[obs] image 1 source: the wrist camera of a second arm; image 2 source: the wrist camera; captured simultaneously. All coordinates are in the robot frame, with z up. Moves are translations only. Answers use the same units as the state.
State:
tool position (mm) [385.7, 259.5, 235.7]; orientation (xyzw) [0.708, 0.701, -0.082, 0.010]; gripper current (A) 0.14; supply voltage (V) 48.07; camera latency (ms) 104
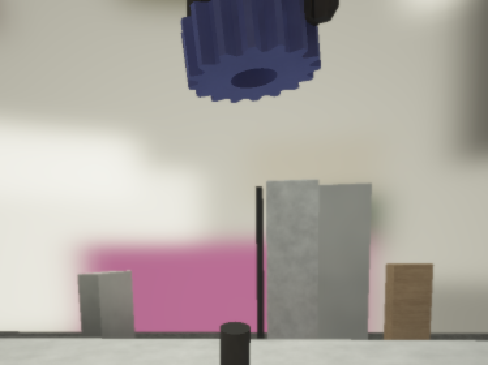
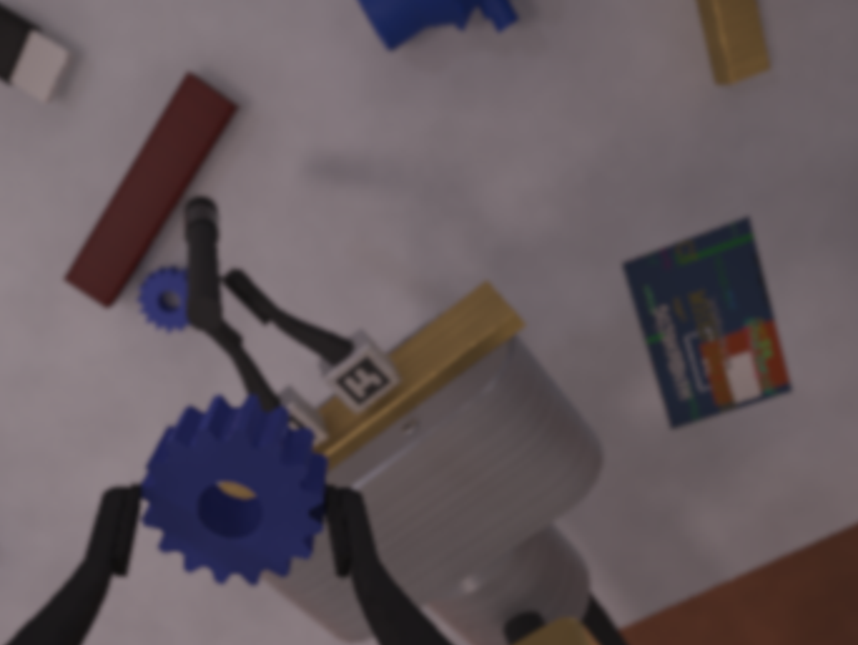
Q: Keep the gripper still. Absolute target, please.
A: [385.7, 259.5, 235.7]
